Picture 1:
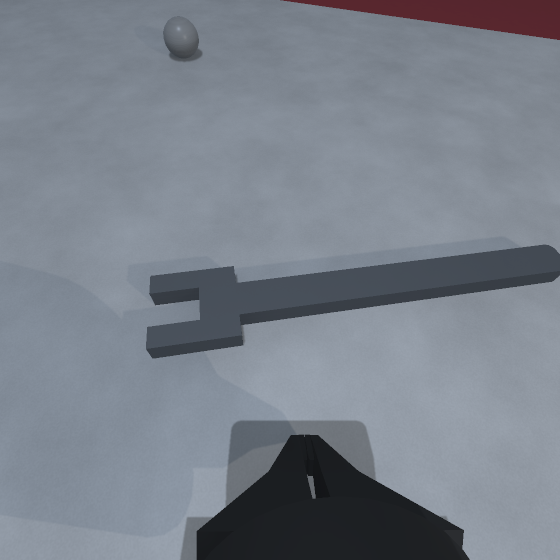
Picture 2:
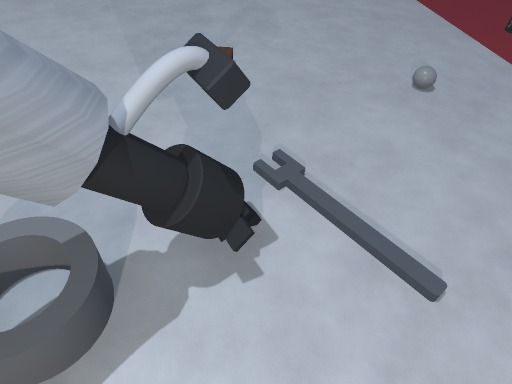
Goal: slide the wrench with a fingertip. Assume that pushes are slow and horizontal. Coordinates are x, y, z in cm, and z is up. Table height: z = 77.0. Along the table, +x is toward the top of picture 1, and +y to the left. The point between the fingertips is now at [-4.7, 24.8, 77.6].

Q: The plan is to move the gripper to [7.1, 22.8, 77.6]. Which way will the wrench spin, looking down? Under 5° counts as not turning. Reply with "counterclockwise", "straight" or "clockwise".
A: clockwise
